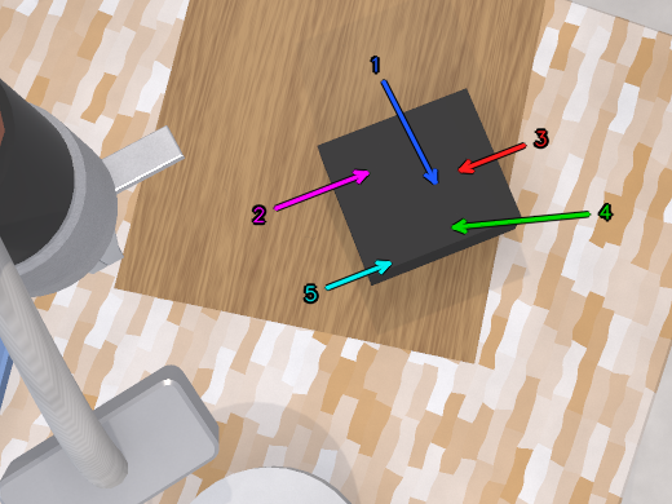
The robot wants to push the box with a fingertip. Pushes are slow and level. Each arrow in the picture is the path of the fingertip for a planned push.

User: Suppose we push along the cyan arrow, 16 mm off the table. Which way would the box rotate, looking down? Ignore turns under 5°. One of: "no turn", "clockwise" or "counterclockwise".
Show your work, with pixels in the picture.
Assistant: The push goes from (327, 287) to (388, 263).
In the picture, it goes mostly right.
The center of mass is at (418, 188).
The push's line passes below the center of mass.
Pushing right, below the center of mass, turns it counterclockwise.
Answer: counterclockwise
